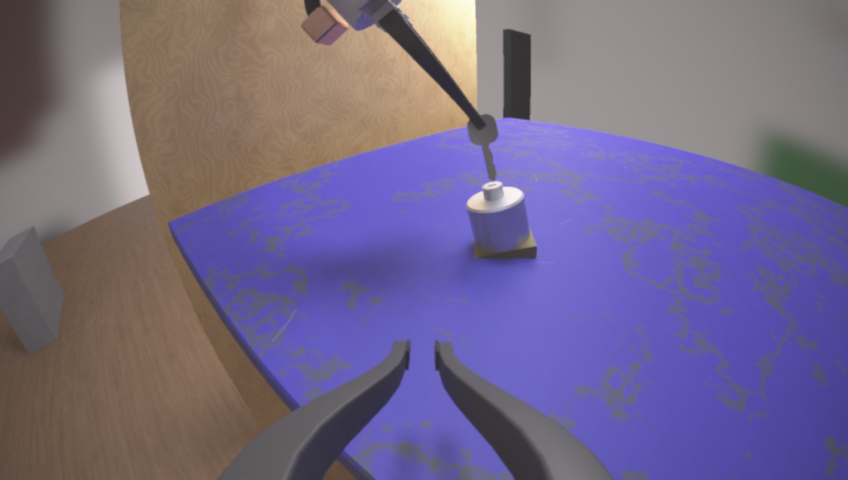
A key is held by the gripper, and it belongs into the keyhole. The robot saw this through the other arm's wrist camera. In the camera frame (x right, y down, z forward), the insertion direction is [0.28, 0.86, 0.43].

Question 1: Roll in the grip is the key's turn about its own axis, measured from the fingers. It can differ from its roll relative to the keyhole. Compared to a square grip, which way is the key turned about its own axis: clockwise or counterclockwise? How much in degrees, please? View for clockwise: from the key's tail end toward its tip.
Hard to tell from this view: probably between 26° clockwise and 26° counterclockwise. A closer look or another angle would help.
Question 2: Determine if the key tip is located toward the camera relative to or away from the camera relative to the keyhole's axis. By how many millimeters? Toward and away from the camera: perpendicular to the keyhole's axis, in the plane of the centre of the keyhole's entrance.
Hard to tell from this view: probably between 11.0 mm toward and 0.0 mm. A closer look or another angle would help.
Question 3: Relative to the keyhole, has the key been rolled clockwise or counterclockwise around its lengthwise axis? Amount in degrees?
Can't tell exactly from this view: probably between 22° clockwise and 31° counterclockwise. A closer look or another angle would help.
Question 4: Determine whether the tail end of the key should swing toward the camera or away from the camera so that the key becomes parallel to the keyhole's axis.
toward
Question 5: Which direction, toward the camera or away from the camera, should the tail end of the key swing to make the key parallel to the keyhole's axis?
toward
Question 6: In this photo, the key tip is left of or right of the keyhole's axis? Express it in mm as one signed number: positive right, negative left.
2.5
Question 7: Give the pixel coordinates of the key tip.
[494, 181]
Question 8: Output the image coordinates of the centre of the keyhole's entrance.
[491, 185]
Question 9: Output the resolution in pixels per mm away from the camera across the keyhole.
0.4
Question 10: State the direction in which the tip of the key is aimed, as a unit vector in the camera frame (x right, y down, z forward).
[0.24, 0.93, 0.27]
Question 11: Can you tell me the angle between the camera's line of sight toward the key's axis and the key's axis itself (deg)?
81°
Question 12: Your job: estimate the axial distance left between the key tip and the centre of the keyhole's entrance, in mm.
4.2 mm
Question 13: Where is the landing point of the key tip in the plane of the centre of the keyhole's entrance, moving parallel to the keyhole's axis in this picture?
[495, 185]
